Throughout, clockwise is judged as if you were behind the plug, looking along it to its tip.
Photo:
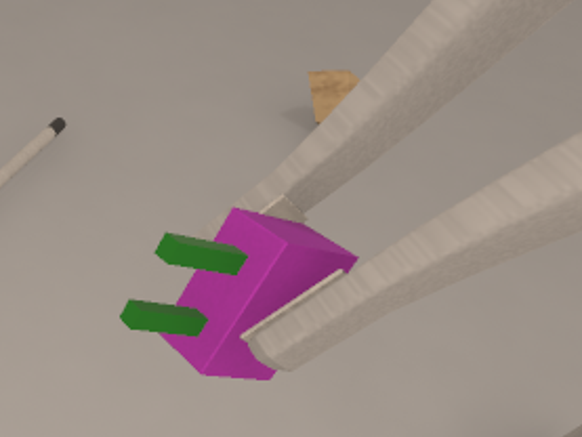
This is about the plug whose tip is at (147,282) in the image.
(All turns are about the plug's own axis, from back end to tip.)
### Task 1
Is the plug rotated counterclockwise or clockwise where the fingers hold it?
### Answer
Clockwise
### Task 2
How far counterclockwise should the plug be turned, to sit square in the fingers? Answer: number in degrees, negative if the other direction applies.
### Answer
16
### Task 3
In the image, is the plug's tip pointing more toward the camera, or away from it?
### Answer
Toward
